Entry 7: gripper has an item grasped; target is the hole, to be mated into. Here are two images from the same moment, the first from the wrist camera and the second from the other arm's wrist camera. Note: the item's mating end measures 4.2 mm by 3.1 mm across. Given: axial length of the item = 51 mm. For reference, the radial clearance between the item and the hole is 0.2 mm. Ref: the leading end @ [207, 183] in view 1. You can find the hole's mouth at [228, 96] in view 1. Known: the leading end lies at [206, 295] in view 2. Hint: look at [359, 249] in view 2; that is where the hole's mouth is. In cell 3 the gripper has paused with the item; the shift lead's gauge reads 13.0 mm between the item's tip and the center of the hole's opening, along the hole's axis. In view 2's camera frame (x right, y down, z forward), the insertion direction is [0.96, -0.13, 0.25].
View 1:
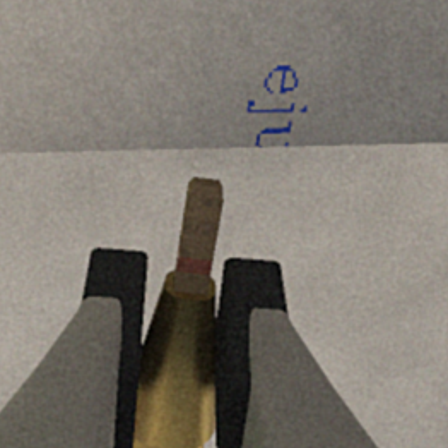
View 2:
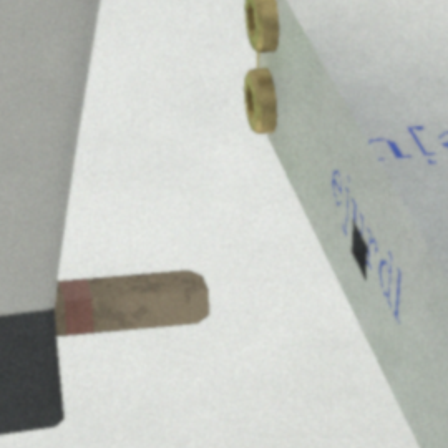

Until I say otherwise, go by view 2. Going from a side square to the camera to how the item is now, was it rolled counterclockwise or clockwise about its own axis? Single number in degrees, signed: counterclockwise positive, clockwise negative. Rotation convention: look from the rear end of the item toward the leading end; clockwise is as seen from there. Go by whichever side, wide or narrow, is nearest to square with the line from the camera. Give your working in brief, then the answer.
Across its leading end, its midline runs from [206, 282] to [206, 307]
Square to the camera, that would run from [205, 281] to [207, 309]
So it's rolled about 24° clockwise
So: -24

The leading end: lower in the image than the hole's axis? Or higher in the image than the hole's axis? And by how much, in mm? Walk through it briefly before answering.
Leading end at [206, 295], hole at [359, 249]
Gap along the axis ≈ 13.0 mm
Pushed straight in, it lands at [356, 276]
Its miss has a component of 25.9 px down in the image
Scale that way ≈ 11.9 px/mm
Offset = 25.9 / 11.9 = 2.2 mm
So: lower, 2.2 mm

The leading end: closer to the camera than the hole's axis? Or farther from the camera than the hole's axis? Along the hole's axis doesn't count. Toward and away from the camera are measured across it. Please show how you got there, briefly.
View 2: leading end at [206, 295], hole at [359, 249]
View 1: leading end at [207, 183], hole at [228, 96]
Let g be the gap along the axis, d the offset away from view 2's camera, and s the offset downward in view 2
s ≈ 2.2 mm
In view 2 it looks 13.1 mm out along the axis: 0.97 g + 0.26 d = 13.1
In view 1 it looks -1.3 mm across the axis (right is positive): -0.94 d + 0.33 s = -1.3
Solving: g = 12.9 mm, d = 2.2 mm
So: farther

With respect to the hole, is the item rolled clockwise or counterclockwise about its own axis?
counterclockwise
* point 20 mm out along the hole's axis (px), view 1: [210, 248]
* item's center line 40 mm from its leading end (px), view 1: [165, 432]
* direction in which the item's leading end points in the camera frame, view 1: [0.13, -0.90, -0.41]
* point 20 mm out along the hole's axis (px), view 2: [122, 279]
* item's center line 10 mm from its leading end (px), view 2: [85, 306]
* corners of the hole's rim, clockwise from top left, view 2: [352, 217], [368, 247], [366, 282], [350, 252]
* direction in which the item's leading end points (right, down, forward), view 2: [0.97, -0.10, 0.21]
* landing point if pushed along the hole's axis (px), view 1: [217, 83]

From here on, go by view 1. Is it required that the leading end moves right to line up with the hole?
yes

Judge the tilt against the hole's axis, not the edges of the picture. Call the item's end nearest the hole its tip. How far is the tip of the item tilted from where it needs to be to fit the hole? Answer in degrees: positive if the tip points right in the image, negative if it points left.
+3°
